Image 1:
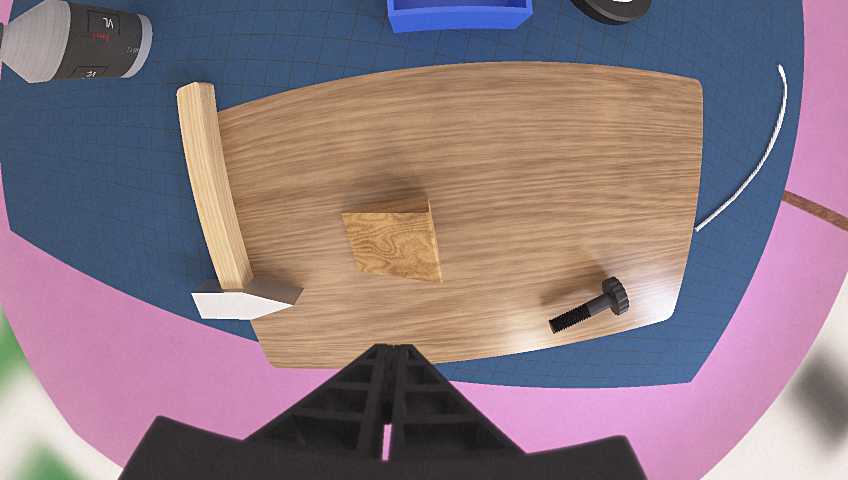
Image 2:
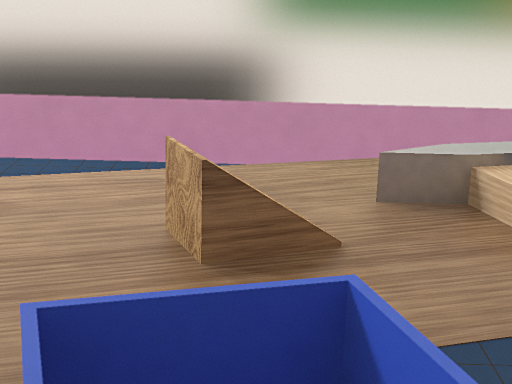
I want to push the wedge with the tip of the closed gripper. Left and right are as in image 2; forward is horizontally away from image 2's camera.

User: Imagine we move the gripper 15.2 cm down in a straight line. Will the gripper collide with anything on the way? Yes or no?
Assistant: Yes
